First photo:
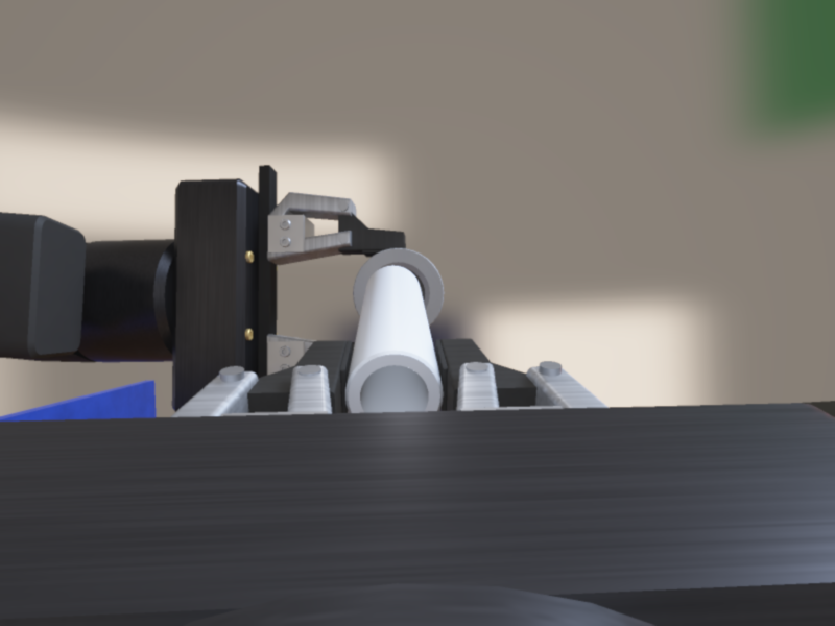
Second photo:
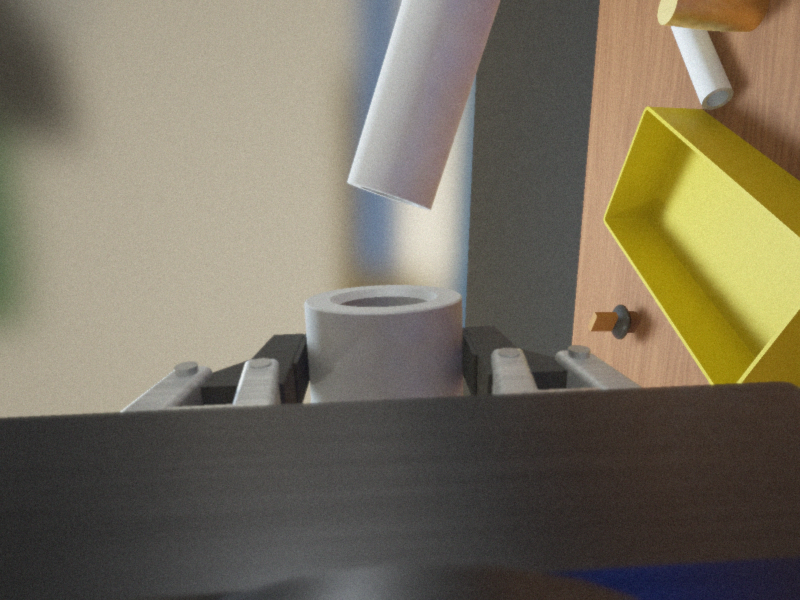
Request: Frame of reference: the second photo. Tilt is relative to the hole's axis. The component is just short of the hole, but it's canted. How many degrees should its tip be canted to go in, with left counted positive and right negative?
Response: -19.9°

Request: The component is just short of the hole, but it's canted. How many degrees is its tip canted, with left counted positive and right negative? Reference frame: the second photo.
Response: +19.9°

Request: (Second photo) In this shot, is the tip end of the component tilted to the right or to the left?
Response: It's tilted to the left.

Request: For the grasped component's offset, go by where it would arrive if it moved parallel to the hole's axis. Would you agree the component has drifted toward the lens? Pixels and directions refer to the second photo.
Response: Yes

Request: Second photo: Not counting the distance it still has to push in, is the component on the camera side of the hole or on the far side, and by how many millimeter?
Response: On the camera side, 2.0 mm.

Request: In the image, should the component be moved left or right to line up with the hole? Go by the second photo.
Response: Left

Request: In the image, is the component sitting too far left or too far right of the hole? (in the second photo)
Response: Right
